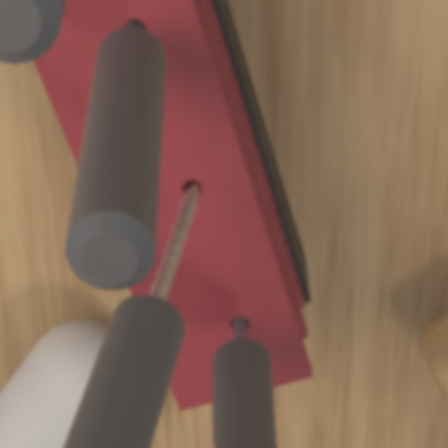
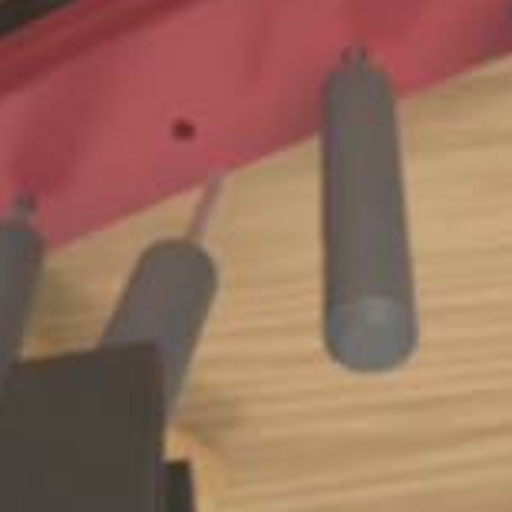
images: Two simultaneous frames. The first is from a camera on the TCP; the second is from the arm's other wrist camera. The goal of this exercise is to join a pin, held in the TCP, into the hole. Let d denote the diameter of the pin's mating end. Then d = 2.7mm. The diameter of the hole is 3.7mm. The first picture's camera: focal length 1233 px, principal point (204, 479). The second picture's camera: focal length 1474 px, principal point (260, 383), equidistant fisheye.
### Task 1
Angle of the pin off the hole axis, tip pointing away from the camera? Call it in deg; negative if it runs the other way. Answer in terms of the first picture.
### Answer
-5
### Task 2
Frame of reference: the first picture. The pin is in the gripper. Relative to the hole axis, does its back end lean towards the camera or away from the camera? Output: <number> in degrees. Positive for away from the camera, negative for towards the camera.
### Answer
+5
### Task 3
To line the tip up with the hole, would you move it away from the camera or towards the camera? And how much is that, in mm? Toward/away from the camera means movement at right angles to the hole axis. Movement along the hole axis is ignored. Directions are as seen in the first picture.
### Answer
Away, 7 mm
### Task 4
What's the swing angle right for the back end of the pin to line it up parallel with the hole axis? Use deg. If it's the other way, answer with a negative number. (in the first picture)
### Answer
+10
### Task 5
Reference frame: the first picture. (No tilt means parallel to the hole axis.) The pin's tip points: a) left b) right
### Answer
b
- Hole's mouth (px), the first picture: (192, 189)
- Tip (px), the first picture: (195, 184)
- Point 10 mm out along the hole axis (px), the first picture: (191, 217)
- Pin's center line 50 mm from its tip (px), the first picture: (130, 379)
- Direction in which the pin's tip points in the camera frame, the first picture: [0.18, -0.70, 0.69]
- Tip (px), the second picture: (223, 166)
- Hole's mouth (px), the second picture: (183, 130)
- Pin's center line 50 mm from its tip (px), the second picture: (158, 321)
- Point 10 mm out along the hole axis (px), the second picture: (178, 163)
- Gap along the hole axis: 11 mm
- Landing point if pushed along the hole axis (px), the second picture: (226, 128)
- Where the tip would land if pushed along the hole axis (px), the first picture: (196, 153)
